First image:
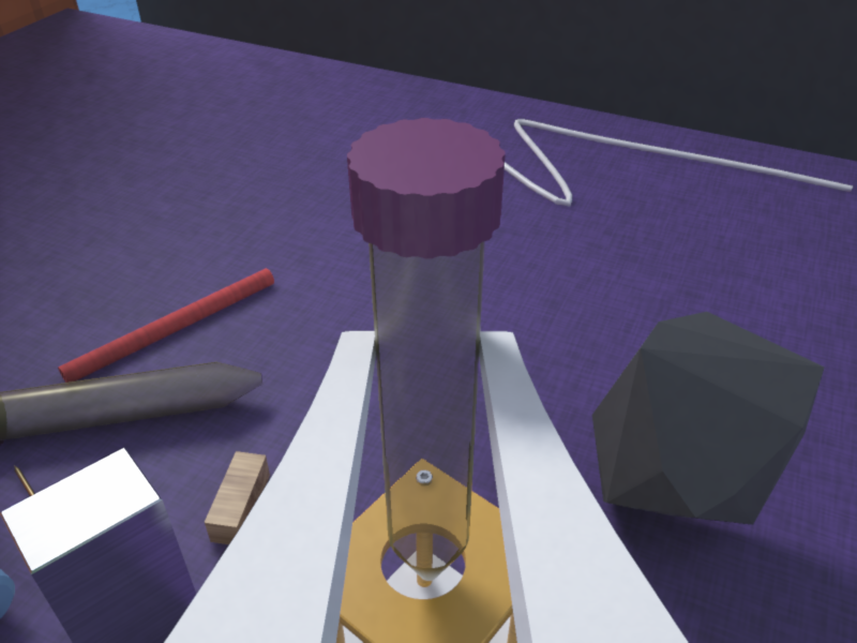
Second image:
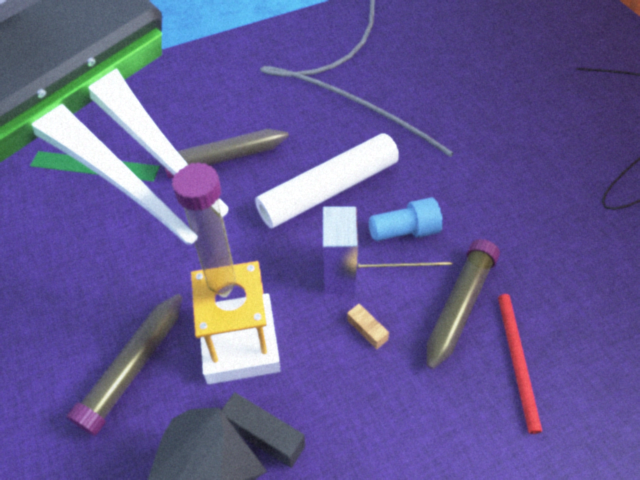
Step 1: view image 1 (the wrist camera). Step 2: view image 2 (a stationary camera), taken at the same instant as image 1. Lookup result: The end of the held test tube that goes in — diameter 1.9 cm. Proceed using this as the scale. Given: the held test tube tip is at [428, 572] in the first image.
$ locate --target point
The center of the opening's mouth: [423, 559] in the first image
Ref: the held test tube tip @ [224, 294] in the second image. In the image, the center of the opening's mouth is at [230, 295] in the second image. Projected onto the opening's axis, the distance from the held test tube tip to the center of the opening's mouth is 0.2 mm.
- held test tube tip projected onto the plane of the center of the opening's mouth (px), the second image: [224, 294]

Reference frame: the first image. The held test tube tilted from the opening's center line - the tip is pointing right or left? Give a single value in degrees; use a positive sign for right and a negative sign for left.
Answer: 0
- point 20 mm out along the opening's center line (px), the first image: [423, 511]

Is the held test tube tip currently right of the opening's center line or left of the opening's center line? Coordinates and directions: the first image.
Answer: right

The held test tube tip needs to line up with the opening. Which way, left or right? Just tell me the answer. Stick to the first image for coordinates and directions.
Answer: left
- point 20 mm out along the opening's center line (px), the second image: [226, 279]

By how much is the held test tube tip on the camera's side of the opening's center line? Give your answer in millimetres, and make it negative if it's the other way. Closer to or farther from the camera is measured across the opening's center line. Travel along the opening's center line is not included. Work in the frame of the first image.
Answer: 3.6

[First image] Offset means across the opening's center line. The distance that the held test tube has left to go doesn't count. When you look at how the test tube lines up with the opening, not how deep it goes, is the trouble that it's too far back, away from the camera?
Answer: No
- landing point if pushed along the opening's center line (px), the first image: [428, 572]
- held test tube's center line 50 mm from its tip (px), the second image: [213, 251]
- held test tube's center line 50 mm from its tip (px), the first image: [428, 438]

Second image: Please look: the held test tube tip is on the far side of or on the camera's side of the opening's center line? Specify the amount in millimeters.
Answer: far side, 2.3 mm

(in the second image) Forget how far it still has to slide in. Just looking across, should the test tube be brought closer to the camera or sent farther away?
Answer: closer
